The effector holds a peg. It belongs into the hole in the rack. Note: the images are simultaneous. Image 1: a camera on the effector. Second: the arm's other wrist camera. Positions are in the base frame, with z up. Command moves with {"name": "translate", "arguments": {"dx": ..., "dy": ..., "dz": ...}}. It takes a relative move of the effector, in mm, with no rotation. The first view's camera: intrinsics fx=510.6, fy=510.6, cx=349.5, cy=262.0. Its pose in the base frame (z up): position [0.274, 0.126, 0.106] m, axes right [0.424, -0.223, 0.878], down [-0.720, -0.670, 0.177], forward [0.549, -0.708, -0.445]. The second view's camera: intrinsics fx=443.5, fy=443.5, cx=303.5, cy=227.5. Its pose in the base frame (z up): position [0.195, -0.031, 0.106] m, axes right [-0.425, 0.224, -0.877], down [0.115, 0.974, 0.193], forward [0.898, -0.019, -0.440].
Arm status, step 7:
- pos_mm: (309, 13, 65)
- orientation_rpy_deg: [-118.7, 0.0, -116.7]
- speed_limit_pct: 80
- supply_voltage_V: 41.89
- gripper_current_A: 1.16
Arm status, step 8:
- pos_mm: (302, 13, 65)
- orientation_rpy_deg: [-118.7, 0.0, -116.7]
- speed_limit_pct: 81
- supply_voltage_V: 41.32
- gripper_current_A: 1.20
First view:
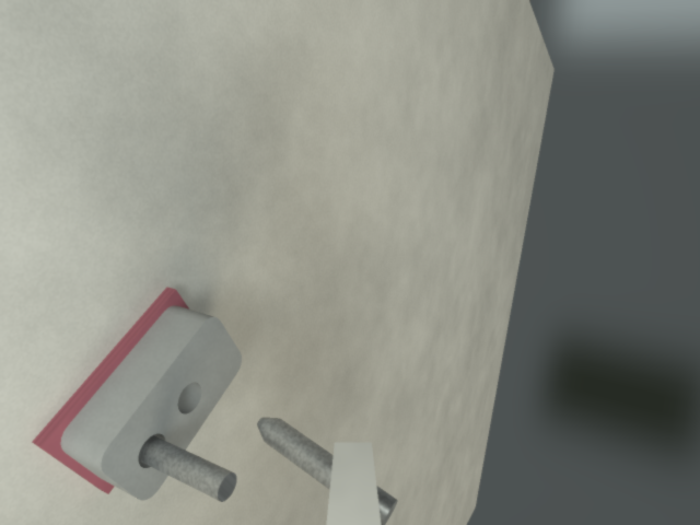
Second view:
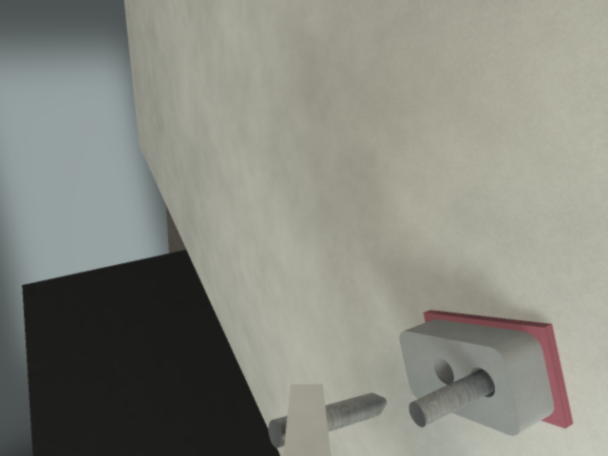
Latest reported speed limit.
81%
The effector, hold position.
{"name": "translate", "arguments": {"dx": 0, "dy": 0, "dz": 0}}
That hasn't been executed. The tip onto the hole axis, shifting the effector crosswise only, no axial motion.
{"name": "translate", "arguments": {"dx": -1, "dy": -1, "dz": 0}}
